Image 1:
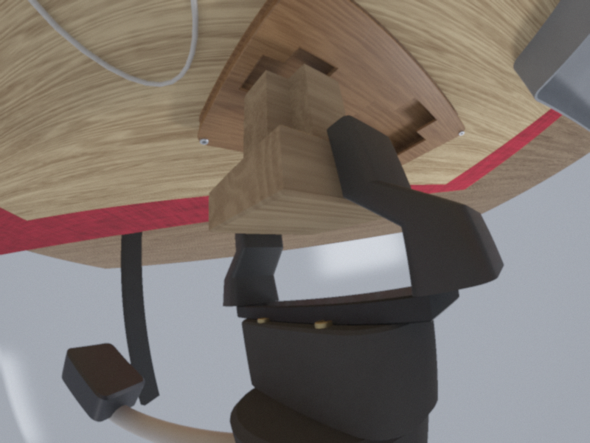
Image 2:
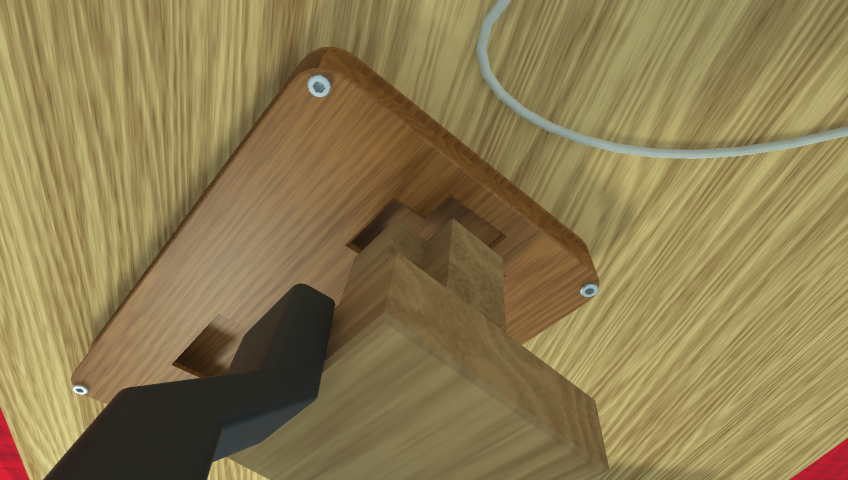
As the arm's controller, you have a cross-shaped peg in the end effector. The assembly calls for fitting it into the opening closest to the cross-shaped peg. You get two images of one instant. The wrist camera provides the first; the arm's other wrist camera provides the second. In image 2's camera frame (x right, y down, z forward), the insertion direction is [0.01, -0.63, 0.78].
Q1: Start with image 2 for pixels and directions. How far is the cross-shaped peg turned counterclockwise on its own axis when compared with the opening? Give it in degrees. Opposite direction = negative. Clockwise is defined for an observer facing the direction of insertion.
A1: 0.0
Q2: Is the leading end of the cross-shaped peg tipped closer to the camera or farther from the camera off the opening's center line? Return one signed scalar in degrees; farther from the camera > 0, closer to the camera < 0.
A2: 4.2
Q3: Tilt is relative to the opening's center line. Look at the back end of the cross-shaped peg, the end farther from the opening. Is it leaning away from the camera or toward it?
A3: Toward it
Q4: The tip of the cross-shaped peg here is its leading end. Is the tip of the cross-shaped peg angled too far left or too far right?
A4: Too far right
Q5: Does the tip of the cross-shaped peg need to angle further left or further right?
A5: Further left
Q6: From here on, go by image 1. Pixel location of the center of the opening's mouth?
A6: (290, 88)
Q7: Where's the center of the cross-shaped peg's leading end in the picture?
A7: (293, 98)
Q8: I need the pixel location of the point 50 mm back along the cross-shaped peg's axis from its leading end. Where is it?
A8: (302, 198)
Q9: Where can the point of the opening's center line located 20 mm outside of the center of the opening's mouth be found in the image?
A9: (296, 117)
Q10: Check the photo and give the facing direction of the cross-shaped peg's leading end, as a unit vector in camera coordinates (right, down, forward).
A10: [-0.07, -0.98, 0.18]
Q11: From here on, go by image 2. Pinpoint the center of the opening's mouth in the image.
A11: (427, 260)
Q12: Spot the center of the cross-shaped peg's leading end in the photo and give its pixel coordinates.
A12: (429, 278)
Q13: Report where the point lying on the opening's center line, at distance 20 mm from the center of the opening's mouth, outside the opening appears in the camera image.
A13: (427, 308)
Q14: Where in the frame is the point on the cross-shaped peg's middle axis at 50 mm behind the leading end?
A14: (409, 422)
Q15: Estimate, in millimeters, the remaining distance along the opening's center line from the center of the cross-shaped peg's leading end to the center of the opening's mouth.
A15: 7.9 mm
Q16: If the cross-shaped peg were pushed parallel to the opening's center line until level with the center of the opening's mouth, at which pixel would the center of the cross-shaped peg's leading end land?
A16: (428, 261)
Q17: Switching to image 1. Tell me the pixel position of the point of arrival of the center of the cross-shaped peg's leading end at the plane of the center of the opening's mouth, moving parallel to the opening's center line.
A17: (291, 87)
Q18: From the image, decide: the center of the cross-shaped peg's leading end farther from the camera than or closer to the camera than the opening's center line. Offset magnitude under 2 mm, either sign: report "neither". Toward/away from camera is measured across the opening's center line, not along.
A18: neither
